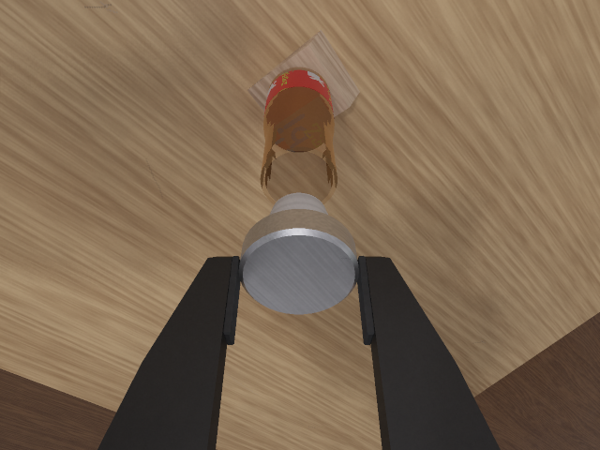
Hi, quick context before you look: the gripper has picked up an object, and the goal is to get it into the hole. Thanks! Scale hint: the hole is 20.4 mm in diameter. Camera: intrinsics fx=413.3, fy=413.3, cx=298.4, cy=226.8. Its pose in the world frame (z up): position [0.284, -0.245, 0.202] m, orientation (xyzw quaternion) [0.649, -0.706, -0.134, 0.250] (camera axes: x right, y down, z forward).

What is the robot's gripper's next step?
It's lined up and straight, so push it straight in.
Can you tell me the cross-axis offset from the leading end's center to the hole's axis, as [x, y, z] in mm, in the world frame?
[0.2, 0.0, 0.0]
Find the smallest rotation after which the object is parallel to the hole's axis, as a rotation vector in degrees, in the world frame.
[0, 0, 0]
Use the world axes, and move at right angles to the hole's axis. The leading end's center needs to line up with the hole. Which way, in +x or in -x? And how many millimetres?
+x, 0.2 mm
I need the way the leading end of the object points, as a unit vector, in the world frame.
[0.12, -0.18, -0.98]
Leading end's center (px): [298, 215]
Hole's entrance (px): [298, 181]
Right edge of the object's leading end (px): [326, 215]
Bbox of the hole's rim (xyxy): [264, 150, 332, 208]
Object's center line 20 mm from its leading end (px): [298, 268]
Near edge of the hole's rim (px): [298, 150]
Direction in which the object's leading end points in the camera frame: [0.00, -0.63, 0.78]
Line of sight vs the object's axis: 37°
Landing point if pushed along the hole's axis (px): [298, 181]
